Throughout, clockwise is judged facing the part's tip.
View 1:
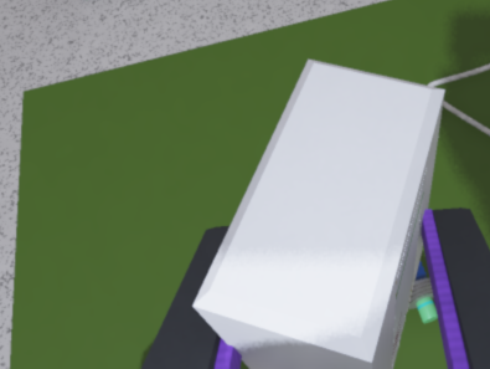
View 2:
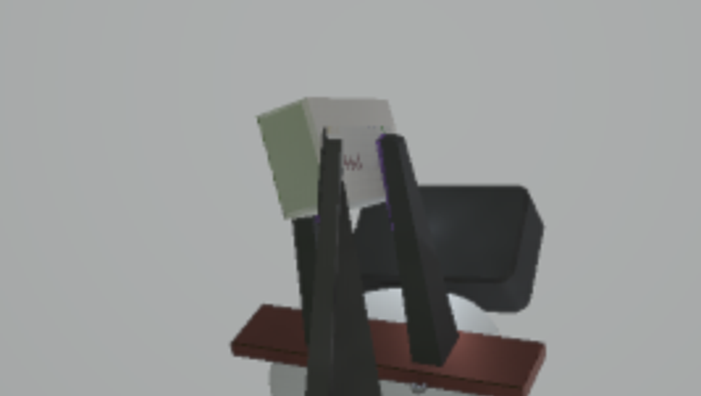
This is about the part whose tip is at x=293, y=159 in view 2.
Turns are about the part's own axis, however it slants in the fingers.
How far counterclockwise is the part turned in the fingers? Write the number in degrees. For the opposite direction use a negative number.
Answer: 21
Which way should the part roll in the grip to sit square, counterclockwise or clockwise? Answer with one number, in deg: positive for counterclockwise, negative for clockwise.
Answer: -21
